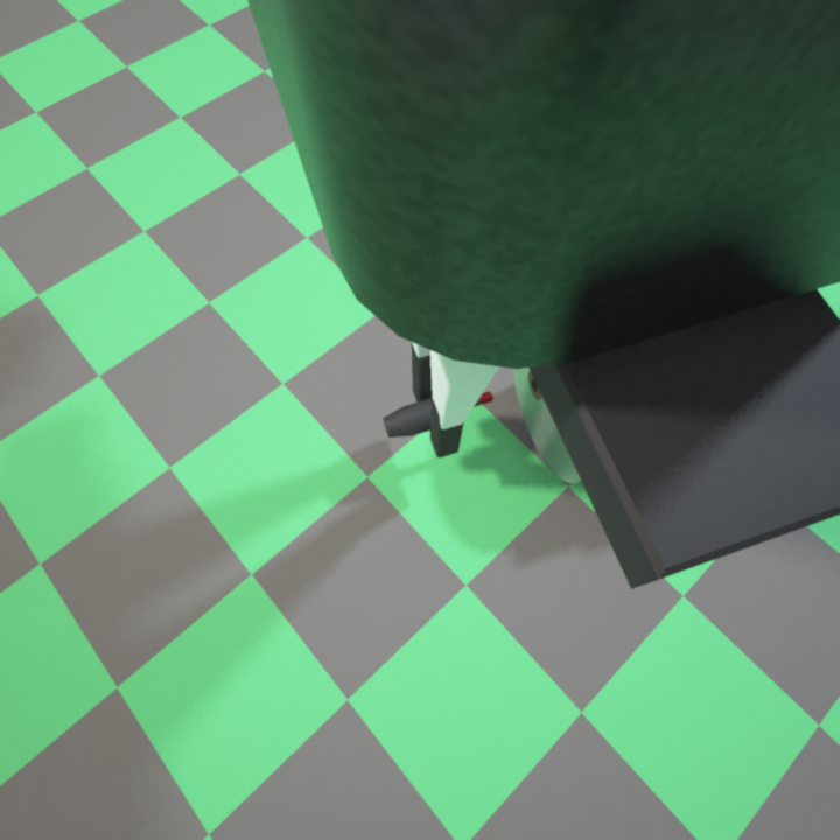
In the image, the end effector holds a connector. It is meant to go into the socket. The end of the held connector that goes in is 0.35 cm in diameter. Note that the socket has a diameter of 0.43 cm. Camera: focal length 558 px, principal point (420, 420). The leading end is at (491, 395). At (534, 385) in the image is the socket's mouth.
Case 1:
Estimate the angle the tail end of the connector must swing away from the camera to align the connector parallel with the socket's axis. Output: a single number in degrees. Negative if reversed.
0.0

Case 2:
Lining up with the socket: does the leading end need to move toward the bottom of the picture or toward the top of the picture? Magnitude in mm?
1 mm down

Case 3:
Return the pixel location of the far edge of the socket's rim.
(532, 385)

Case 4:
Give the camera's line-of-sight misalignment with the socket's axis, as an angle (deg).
70.6

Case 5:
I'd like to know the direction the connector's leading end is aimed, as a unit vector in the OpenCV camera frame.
[0.95, -0.29, 0.13]

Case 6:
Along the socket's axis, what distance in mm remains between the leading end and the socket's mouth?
15 mm

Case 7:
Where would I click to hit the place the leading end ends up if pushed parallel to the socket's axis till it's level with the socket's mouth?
(535, 382)

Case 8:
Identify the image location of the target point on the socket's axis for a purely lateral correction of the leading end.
(491, 398)

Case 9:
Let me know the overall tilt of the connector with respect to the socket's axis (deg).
0.0
